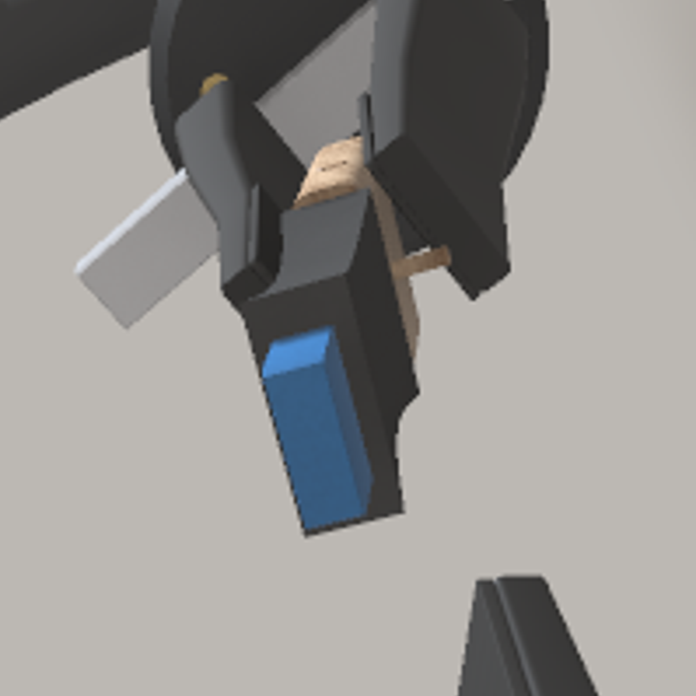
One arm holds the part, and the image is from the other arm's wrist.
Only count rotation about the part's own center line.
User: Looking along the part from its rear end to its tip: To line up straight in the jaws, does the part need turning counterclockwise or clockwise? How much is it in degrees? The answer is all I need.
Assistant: clockwise, 24 degrees
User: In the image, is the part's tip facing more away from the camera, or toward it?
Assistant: toward
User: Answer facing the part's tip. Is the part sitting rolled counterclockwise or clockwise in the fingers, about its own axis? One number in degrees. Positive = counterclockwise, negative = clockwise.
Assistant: -24
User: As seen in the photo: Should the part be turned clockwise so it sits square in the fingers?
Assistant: no
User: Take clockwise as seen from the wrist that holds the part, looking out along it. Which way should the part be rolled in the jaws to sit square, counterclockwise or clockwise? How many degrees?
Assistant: clockwise, 24 degrees
